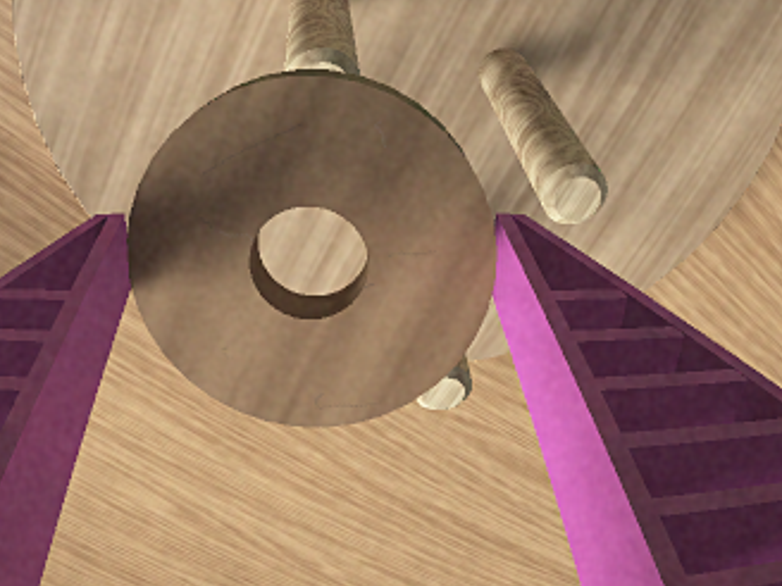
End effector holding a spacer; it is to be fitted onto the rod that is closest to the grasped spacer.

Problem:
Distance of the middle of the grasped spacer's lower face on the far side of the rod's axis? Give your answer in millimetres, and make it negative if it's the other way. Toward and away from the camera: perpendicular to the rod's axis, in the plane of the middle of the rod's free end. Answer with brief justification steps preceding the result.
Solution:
Leading end at (313, 243), rod at (322, 88)
Gap along the axis ≈ 27.1 mm
Pushed straight on, it lands at (312, 144)
Its miss has a component of 56.2 px away from the camera
Scale that way ≈ 6.41 px/mm
Offset = 56.2 / 6.41 = 8.8 mm
Answer: 8.8
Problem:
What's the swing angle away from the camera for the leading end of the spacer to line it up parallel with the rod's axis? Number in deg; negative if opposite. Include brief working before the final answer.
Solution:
Leading end at (313, 243)
10 mm back along its center line: (306, 272)
If it were straight, that would be at (313, 293)
The difference has a component of 19.3 px towards the camera
At about 7.76 px/mm, that's 19.3 / 7.76 = 2.5 mm
Its rear end leans asin(2.5 / 10) = 14° that way, so its leading end points away from the camera
Answer: -14
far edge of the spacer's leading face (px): (313, 398)
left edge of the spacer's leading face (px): (144, 243)
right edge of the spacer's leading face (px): (487, 243)
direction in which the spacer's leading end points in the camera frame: [0.07, -0.27, 0.96]
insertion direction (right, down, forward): [0.00, -0.50, 0.87]
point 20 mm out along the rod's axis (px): (325, 149)
